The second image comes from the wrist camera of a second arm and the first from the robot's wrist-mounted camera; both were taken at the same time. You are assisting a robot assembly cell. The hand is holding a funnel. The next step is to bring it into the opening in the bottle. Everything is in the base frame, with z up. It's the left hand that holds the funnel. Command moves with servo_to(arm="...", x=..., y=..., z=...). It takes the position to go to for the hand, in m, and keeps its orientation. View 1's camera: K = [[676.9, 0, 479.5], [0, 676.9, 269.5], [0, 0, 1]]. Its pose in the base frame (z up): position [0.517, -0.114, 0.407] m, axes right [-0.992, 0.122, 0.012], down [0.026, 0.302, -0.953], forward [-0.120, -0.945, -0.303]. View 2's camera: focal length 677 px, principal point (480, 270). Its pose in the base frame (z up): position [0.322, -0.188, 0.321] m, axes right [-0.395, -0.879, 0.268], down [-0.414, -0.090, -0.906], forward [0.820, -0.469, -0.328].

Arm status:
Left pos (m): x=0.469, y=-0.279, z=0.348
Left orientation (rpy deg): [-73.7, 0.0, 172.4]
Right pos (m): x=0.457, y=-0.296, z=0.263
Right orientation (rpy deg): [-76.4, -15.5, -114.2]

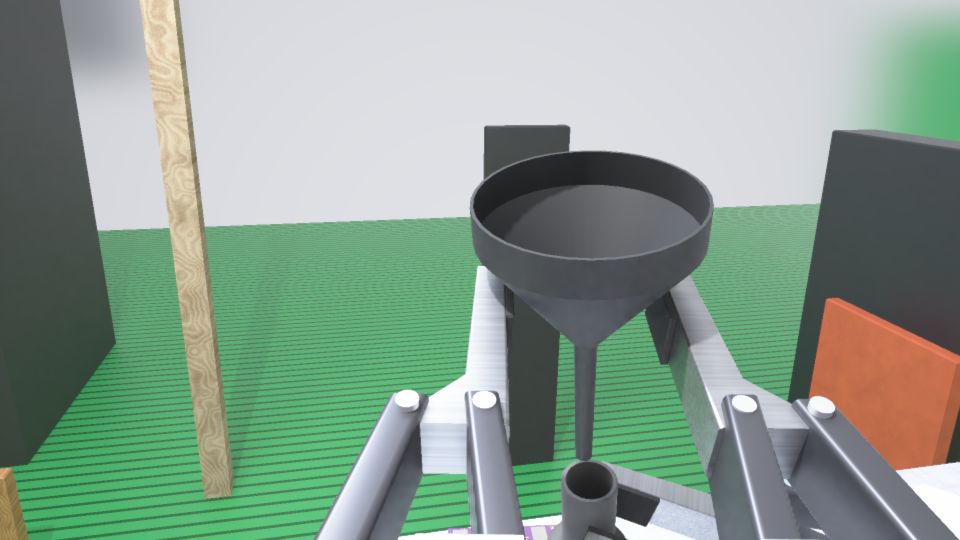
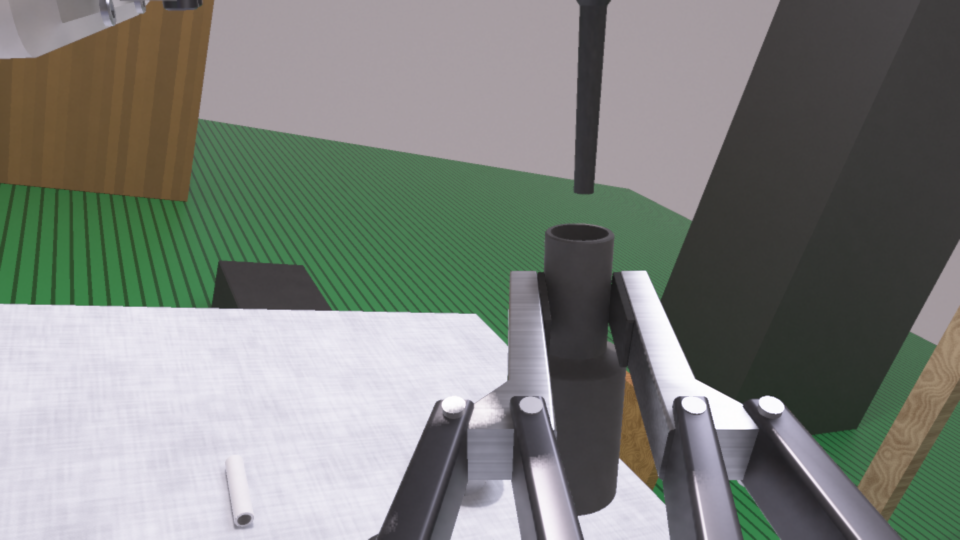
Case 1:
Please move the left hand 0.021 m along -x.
servo_to(arm="left", x=0.448, y=-0.279, z=0.348)
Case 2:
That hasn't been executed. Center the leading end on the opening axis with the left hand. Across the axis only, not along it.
servo_to(arm="left", x=0.467, y=-0.277, z=0.348)
